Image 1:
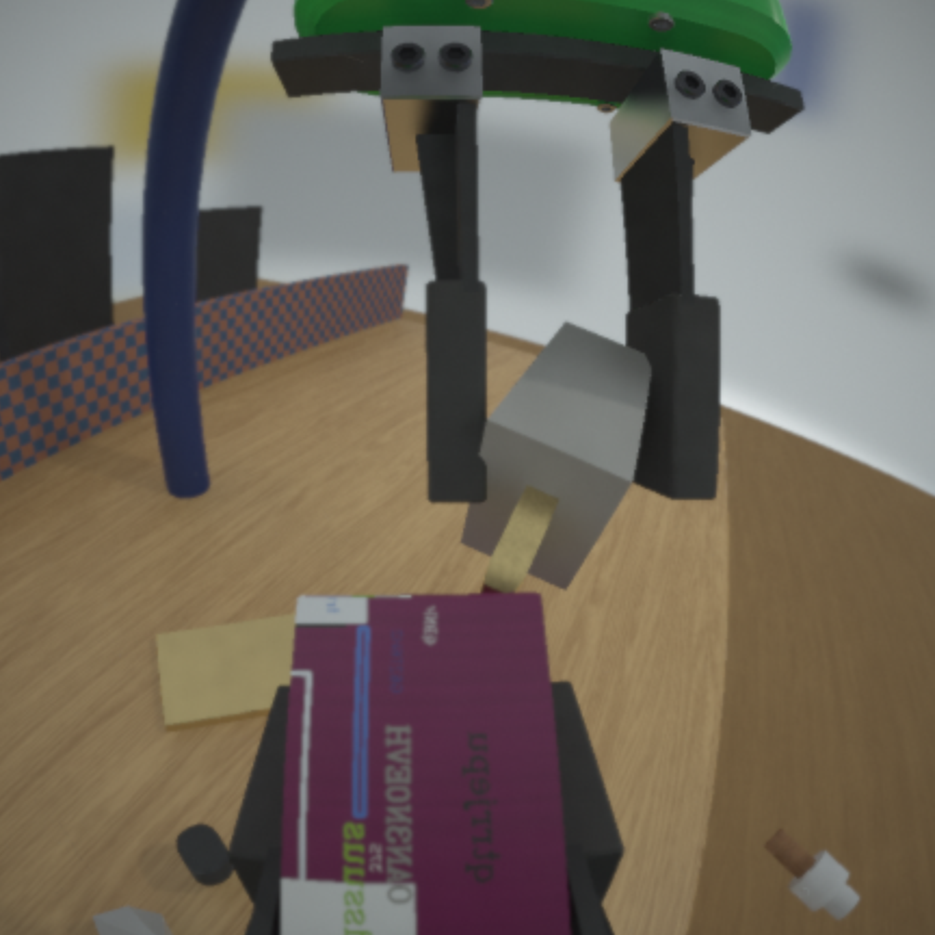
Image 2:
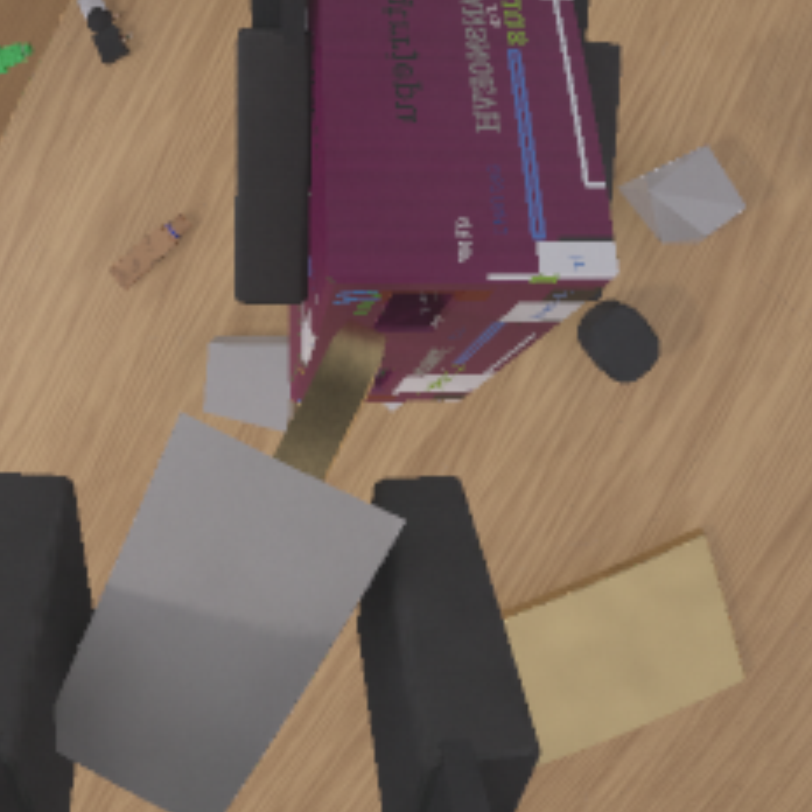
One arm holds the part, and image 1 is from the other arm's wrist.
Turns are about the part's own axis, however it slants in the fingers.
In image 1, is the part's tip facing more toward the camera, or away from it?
Toward
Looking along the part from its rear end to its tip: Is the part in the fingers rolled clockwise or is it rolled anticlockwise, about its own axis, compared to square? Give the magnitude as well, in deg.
Anticlockwise, 5 degrees
